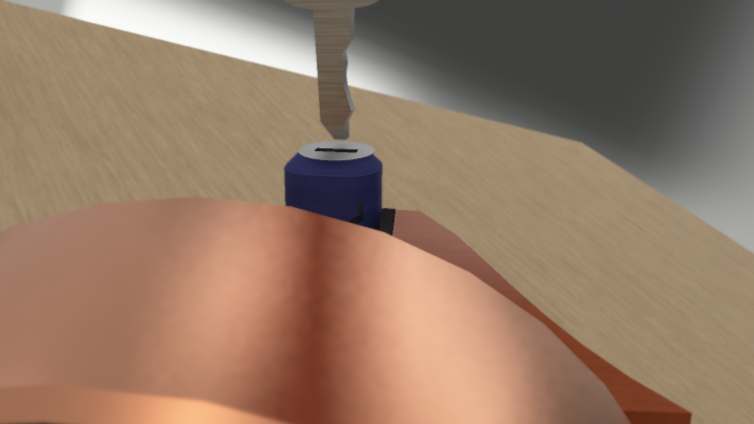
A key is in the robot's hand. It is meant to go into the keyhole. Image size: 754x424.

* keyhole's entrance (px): (336, 150)
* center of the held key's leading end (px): (341, 138)
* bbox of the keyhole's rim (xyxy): [314, 148, 358, 153]
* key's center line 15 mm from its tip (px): (336, 48)
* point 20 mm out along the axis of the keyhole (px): (334, 27)
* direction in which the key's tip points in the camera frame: [0.05, 0.93, 0.36]
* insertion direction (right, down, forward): [0.00, 0.93, 0.38]
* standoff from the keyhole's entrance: 1 mm
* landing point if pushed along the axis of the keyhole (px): (341, 144)
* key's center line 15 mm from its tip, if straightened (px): (340, 48)
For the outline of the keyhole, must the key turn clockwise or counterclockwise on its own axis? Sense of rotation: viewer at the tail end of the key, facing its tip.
counterclockwise
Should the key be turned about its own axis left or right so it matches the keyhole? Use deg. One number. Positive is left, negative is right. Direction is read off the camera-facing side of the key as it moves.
-10
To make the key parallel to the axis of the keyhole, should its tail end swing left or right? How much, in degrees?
3° right
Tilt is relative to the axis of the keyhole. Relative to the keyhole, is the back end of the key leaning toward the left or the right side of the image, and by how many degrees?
Toward the left side, 3 degrees
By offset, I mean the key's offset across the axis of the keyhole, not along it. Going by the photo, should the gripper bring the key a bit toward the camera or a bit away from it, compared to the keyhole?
A bit toward the camera, 4 mm.
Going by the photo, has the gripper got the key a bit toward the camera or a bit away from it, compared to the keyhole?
A bit away from the camera, 4 mm.
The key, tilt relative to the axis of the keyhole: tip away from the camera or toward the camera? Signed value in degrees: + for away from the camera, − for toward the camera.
-1
